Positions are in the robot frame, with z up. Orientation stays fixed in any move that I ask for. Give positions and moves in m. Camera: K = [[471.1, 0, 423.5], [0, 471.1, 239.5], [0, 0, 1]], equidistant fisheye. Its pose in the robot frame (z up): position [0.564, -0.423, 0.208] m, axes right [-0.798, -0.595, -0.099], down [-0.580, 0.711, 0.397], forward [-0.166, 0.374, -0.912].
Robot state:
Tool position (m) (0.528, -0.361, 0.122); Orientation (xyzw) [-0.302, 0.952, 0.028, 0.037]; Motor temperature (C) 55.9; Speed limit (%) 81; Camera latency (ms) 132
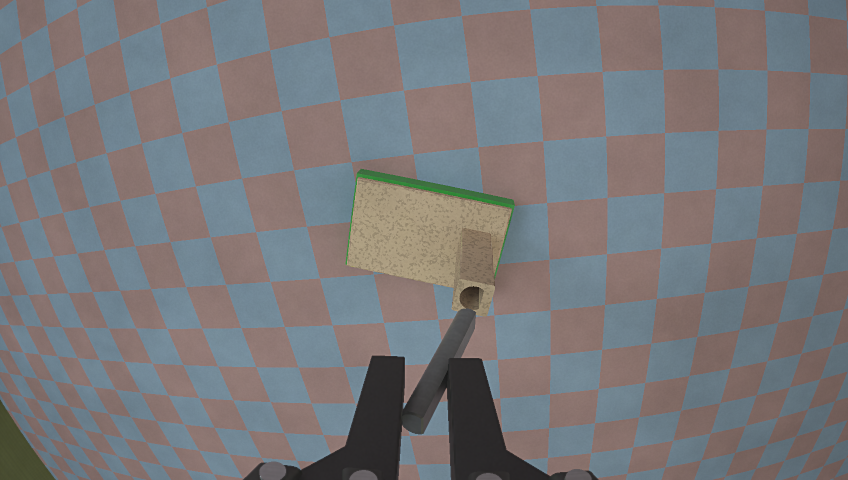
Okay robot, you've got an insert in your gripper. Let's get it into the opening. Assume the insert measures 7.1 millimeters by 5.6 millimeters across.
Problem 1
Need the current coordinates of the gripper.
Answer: (0.528, -0.361, 0.122)
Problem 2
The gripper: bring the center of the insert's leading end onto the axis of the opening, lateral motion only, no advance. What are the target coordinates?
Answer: (0.527, -0.362, 0.122)
